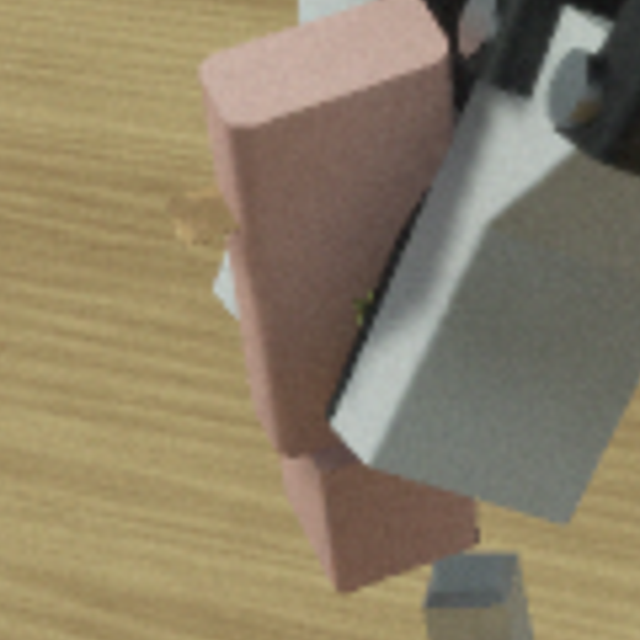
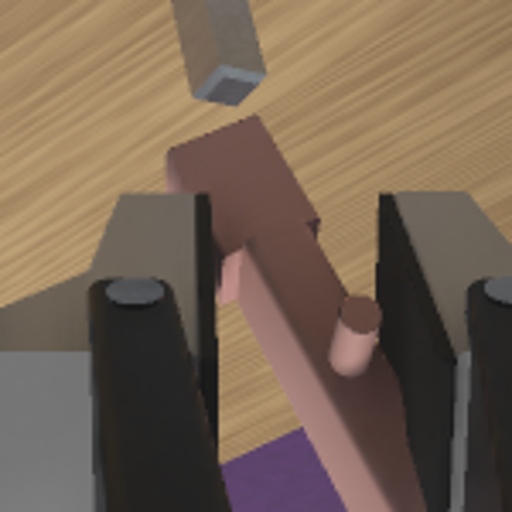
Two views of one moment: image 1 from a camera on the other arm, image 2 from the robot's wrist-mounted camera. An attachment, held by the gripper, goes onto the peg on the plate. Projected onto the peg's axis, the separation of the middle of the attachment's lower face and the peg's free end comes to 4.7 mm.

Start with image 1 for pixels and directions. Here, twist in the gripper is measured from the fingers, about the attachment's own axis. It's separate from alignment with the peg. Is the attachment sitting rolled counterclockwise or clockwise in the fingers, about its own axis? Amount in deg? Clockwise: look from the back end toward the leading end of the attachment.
1 degree clockwise
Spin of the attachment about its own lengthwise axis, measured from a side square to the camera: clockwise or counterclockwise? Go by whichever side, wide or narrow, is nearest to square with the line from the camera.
counterclockwise
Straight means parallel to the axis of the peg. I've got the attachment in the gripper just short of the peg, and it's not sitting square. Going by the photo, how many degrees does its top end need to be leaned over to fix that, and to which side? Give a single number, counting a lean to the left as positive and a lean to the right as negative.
3°
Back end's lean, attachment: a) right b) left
a
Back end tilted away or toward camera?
toward
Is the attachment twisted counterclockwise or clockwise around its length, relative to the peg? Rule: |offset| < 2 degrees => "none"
counterclockwise
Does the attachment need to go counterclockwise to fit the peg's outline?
No
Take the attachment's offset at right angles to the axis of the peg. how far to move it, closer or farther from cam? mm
closer, 1.7 mm
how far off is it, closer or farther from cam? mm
farther, 1.7 mm
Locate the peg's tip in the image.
(468, 571)
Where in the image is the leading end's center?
(382, 517)
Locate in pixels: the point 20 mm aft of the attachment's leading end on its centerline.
(357, 325)
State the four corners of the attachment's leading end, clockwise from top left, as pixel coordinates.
(282, 489), (424, 438), (483, 546), (338, 600)
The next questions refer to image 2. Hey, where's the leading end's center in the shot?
(210, 156)
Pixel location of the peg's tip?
(230, 92)
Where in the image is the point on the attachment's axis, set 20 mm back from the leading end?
(301, 318)
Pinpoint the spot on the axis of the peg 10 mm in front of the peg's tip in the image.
(249, 172)
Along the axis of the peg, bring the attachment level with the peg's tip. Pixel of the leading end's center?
(202, 120)
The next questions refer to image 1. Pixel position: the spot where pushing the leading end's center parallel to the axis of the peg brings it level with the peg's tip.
(392, 571)
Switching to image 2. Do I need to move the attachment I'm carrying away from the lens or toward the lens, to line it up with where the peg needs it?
I need to move it toward the lens.
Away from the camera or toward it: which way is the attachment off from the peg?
away
